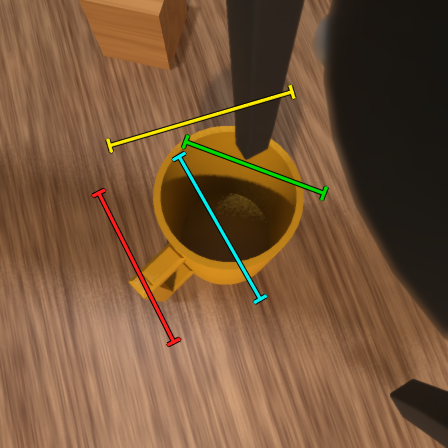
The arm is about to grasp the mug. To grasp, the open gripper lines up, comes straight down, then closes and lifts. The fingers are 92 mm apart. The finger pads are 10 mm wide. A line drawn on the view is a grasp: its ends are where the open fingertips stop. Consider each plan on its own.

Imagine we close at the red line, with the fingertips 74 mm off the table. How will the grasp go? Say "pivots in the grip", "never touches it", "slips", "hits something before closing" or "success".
success

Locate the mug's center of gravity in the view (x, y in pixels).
(219, 228)

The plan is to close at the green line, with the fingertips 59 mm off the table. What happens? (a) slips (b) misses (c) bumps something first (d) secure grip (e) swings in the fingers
a

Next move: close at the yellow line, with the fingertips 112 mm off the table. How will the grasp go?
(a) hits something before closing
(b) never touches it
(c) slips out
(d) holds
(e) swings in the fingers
b
